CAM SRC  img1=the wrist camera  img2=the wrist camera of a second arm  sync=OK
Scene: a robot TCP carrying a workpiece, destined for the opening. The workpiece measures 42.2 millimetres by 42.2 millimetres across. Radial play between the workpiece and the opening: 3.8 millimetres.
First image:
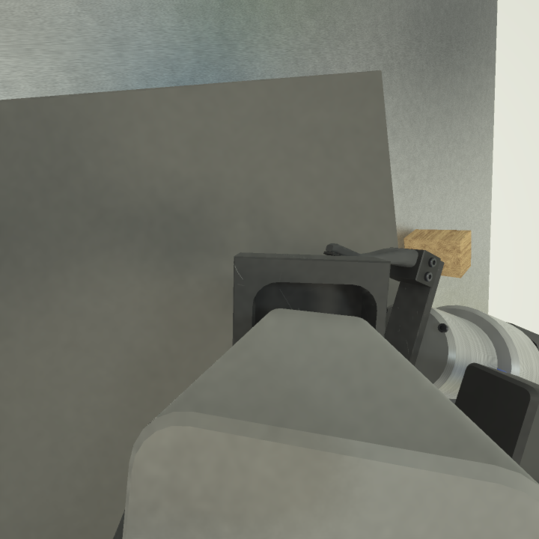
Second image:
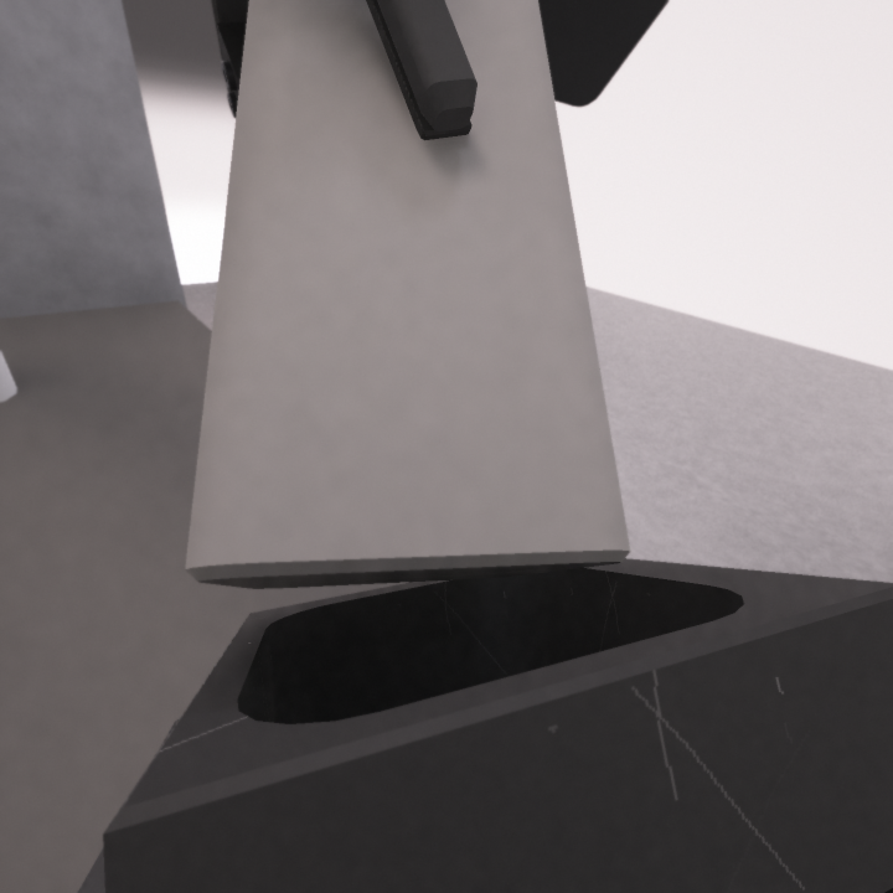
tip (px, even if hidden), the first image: [313, 365]
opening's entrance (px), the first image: [312, 343]
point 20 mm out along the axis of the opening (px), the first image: [320, 366]
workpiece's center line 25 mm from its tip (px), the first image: [313, 392]
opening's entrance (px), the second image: [464, 609]
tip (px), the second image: [405, 578]
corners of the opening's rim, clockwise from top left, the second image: [271, 615], [543, 562], [798, 597], [214, 756]
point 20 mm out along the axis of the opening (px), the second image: [441, 455]
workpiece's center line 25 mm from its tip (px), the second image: [400, 394]
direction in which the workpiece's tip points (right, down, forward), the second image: [0.05, 0.95, -0.30]
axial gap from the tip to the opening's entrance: 5 mm
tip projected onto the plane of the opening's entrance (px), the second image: [410, 620]
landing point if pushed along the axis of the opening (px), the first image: [311, 359]
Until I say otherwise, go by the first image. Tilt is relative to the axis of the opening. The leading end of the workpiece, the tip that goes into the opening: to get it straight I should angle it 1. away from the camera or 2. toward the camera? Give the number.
2
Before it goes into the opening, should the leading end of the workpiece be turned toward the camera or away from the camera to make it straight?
toward
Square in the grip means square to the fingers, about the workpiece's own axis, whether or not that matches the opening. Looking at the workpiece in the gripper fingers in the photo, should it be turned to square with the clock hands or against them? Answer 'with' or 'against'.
against
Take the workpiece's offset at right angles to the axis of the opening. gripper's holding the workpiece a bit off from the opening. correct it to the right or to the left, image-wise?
to the right
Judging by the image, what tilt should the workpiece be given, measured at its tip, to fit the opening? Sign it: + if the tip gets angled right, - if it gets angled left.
-4.9°
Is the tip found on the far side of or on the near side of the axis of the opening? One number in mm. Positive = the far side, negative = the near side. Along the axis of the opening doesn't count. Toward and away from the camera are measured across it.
7
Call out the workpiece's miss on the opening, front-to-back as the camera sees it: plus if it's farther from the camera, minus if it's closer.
+7 mm
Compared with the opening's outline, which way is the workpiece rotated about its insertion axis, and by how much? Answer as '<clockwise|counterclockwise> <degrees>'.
clockwise 2.6
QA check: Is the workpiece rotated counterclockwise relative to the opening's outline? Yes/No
No
